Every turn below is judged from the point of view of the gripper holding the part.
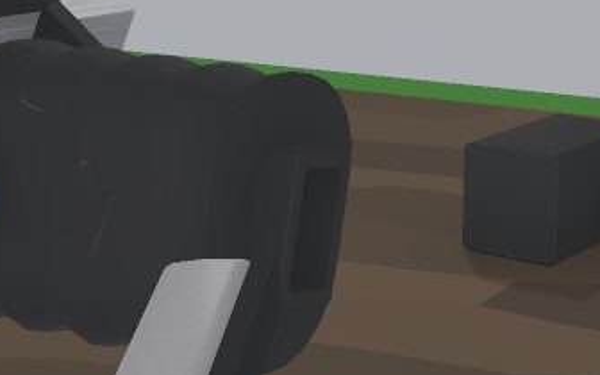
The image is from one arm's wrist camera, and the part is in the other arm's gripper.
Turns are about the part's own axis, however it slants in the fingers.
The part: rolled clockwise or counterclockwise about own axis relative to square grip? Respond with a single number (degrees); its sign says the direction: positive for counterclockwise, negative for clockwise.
+13
